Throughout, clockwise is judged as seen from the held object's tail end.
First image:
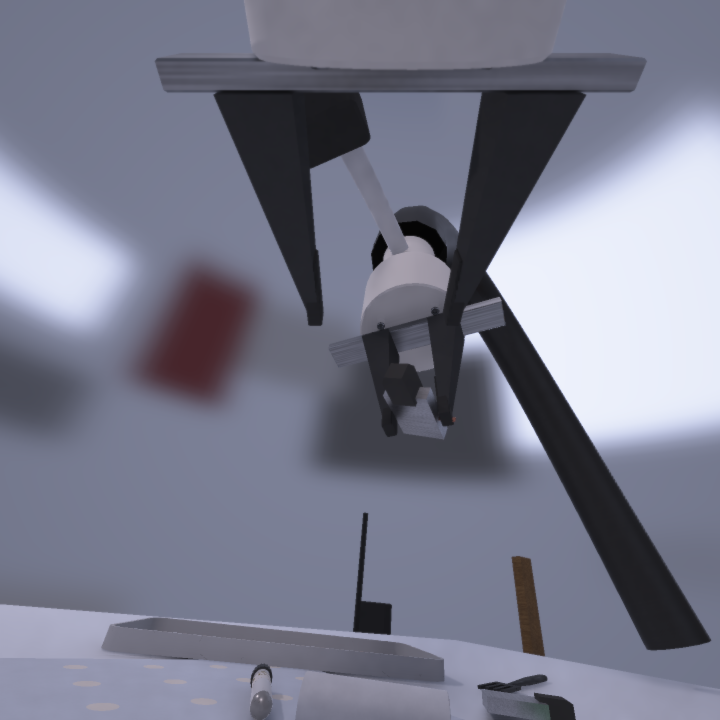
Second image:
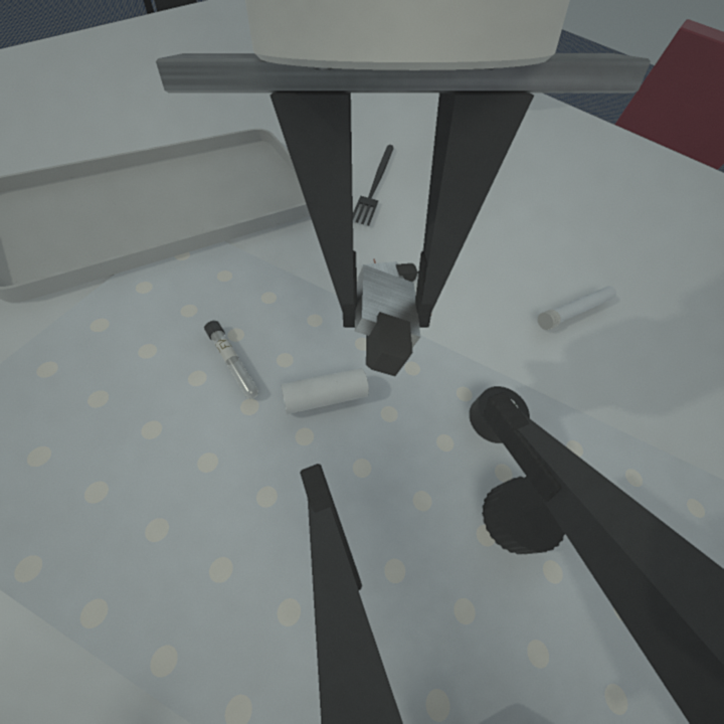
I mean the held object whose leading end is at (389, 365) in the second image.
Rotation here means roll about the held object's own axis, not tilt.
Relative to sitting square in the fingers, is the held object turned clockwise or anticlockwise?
anticlockwise

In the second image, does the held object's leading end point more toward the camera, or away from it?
toward

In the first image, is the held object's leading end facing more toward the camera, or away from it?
toward
